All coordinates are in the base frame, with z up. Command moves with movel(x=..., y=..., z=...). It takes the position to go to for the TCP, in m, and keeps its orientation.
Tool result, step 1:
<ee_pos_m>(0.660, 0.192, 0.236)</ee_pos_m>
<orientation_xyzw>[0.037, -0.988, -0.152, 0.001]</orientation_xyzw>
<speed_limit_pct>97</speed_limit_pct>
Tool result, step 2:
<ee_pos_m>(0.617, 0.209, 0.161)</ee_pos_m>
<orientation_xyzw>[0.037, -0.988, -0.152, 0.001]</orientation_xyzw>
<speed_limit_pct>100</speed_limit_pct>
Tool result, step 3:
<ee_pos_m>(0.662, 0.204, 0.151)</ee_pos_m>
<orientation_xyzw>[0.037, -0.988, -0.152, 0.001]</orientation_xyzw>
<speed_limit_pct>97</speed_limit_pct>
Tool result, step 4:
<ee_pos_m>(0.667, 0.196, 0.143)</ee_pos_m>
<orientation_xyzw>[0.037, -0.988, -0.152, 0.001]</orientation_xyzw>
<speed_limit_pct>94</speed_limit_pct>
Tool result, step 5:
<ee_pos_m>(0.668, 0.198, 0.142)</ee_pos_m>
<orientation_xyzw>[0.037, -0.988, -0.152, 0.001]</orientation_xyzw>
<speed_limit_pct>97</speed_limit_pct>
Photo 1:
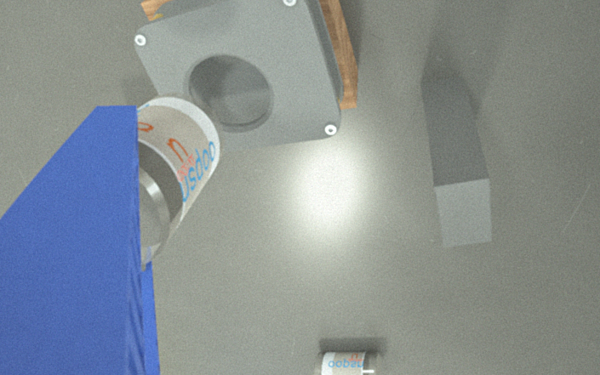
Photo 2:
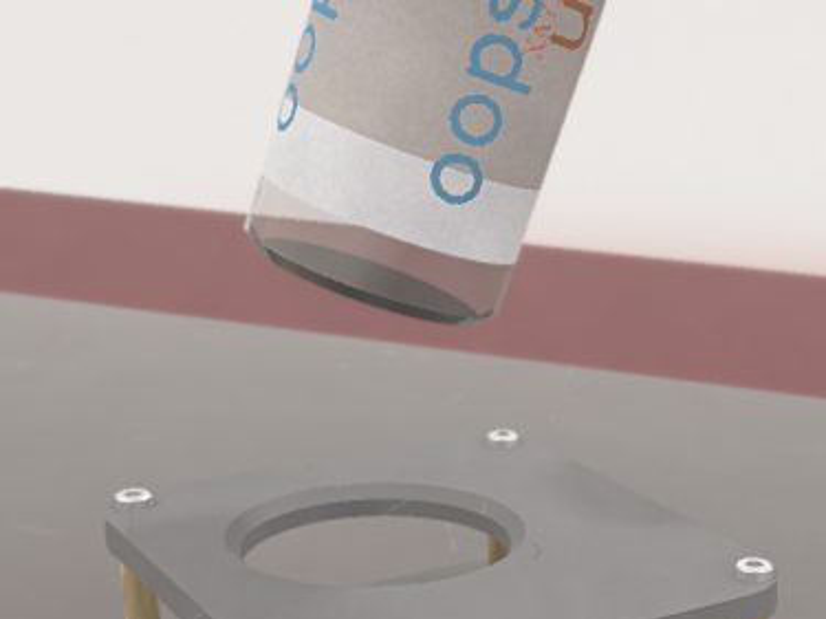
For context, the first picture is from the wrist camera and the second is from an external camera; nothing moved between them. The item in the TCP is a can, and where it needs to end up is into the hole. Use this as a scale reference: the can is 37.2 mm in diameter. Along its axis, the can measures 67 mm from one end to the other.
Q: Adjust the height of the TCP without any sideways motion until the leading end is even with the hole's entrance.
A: movel(x=0.668, y=0.198, z=0.108)
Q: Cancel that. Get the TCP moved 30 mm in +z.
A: movel(x=0.668, y=0.198, z=0.172)
